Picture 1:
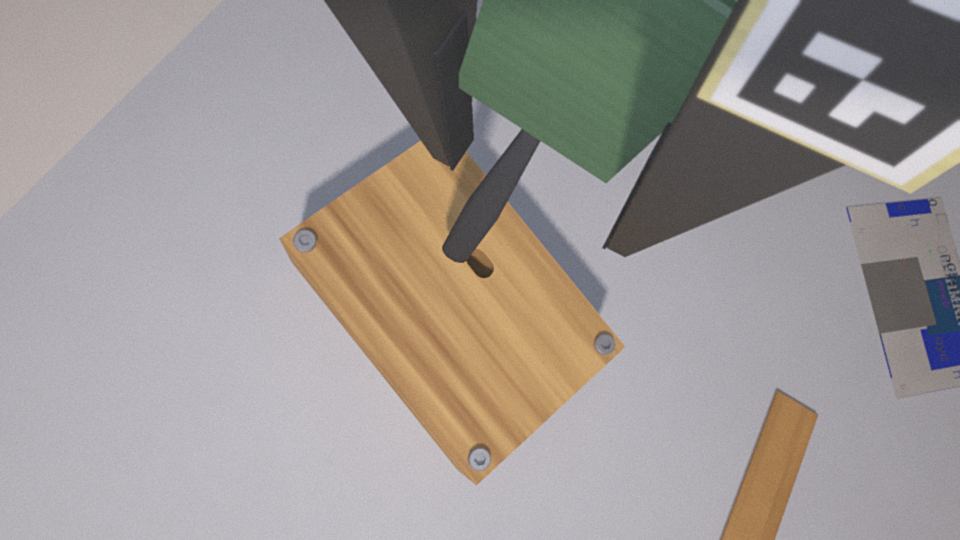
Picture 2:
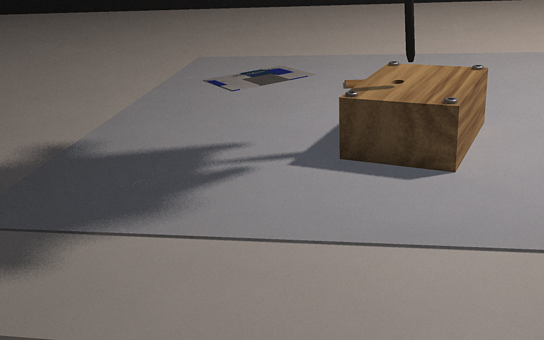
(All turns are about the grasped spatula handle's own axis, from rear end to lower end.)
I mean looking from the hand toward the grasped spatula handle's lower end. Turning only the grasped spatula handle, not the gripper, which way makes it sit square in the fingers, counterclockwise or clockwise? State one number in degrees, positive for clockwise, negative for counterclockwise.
0.9

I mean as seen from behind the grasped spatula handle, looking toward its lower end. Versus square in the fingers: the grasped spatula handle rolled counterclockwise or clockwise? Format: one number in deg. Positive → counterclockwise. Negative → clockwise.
0.9

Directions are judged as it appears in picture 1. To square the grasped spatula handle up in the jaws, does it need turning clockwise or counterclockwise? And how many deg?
Clockwise, 0.9°
